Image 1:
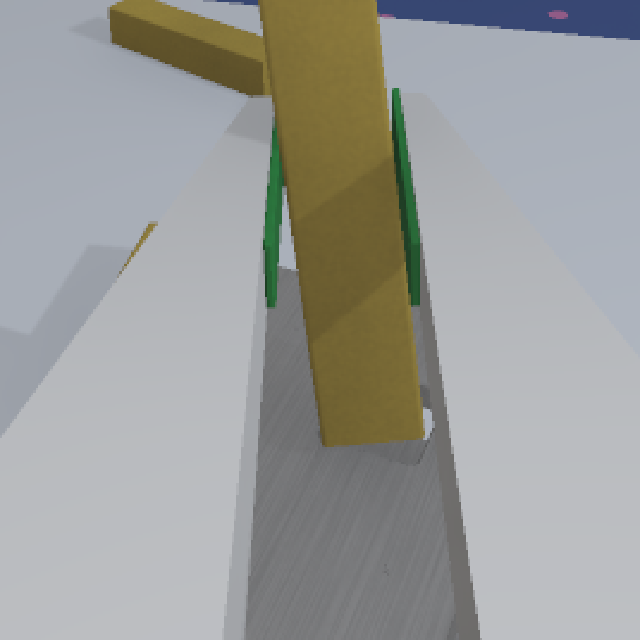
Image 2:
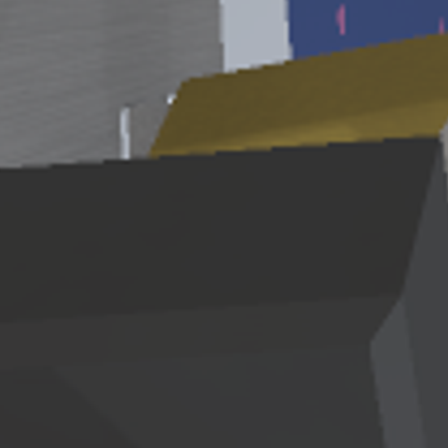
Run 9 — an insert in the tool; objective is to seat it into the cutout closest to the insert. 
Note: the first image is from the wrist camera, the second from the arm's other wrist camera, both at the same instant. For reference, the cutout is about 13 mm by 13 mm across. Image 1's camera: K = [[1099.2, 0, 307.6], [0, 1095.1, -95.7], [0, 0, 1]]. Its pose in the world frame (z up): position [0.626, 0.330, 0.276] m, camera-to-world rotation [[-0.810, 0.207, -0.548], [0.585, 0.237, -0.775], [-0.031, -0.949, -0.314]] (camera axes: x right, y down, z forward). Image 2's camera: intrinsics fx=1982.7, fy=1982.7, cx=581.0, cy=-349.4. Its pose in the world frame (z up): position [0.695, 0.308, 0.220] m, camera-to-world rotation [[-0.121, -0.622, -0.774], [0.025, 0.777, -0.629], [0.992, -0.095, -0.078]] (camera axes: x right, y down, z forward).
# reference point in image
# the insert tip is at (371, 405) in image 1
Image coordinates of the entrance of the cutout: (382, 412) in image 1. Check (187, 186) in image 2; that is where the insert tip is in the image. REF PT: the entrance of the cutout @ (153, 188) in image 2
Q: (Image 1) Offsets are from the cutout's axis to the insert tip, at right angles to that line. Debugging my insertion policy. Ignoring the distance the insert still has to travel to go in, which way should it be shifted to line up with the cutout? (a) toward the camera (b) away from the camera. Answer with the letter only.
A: b
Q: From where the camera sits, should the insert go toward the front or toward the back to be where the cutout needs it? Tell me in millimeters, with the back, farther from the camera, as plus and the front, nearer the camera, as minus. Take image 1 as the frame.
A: +2.9 mm
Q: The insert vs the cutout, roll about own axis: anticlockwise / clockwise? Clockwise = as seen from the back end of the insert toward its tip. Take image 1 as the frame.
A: Anticlockwise
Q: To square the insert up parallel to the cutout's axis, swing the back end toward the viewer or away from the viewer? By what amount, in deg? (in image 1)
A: 2° toward
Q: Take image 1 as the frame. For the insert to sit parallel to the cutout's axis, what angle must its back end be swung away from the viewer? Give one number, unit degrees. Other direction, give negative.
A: -2
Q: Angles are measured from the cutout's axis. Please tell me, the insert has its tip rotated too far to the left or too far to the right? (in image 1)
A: Too far to the right.
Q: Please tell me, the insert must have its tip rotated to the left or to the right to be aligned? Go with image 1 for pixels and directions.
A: To the left.
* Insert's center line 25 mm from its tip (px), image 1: (348, 228)
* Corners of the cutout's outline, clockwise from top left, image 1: (353, 364), (447, 390), (416, 465), (315, 434)
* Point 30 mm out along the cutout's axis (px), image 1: (380, 207)
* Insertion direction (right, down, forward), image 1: [0.03, 0.95, 0.31]
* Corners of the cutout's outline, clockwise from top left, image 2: (121, 110), (173, 94), (182, 260), (130, 291)
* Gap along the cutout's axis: 3.6 mm
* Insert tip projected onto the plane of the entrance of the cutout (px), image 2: (139, 190)
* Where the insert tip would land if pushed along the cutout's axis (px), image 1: (371, 429)
